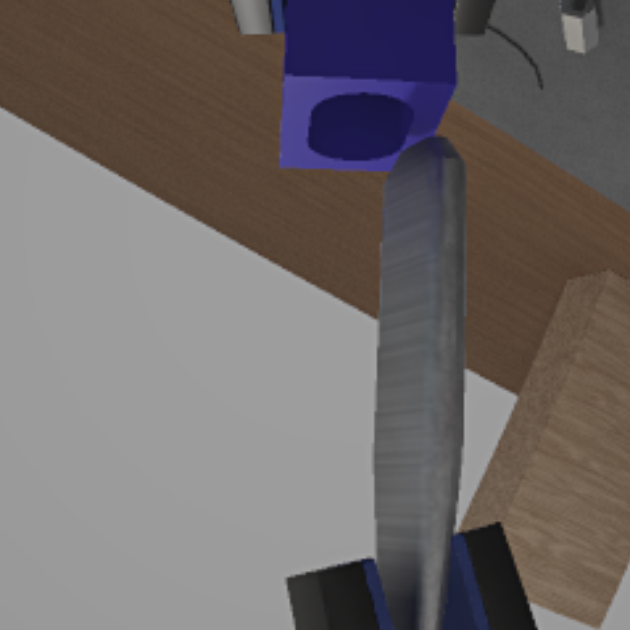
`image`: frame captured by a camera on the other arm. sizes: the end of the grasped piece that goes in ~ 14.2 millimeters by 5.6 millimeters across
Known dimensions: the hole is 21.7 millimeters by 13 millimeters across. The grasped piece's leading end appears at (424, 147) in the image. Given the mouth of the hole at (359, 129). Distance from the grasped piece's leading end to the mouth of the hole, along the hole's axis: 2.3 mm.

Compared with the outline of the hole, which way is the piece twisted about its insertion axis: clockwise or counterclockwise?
It's twisted clockwise.
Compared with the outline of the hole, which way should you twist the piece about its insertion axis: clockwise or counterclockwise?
Twist it counterclockwise.
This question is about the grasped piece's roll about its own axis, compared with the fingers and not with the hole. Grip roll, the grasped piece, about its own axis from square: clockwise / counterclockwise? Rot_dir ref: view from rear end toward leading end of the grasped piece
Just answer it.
Clockwise
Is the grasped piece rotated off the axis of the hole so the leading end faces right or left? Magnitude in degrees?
2° right
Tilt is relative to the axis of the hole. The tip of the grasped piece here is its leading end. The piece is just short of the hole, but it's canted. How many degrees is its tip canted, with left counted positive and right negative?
-2°
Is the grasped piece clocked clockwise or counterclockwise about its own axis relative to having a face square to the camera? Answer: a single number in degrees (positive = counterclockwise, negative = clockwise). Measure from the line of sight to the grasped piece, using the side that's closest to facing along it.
-35
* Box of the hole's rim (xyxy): [307, 93, 414, 160]
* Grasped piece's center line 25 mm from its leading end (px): (420, 338)
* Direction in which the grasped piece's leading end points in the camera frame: [0.05, -0.95, 0.32]
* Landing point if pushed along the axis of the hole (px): (424, 131)
